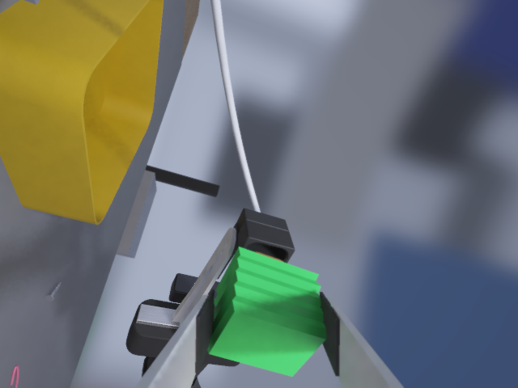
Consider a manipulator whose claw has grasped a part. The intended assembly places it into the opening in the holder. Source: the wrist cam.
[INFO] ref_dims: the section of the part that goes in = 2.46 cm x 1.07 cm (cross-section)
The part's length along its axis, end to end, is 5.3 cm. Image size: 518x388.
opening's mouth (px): (266, 254)
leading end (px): (266, 261)
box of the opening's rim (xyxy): [245, 243, 286, 264]
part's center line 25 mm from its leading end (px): (265, 295)
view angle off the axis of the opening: 43.2 deg
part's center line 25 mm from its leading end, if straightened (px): (272, 295)
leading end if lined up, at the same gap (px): (267, 259)

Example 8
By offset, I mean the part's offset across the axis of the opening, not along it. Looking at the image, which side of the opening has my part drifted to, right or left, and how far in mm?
Left, 1.3 mm

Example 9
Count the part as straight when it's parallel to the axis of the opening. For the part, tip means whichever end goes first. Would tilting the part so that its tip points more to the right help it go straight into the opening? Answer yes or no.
no

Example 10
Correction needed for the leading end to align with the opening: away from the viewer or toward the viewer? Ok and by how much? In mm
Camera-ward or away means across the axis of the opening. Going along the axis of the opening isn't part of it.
2.0 mm toward

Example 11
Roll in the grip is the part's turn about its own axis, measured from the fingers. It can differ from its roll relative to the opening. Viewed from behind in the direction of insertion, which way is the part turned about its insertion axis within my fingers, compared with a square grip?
Clockwise

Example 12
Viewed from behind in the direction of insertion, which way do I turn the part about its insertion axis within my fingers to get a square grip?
Anticlockwise

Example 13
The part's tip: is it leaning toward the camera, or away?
away

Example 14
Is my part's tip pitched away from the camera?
Yes.
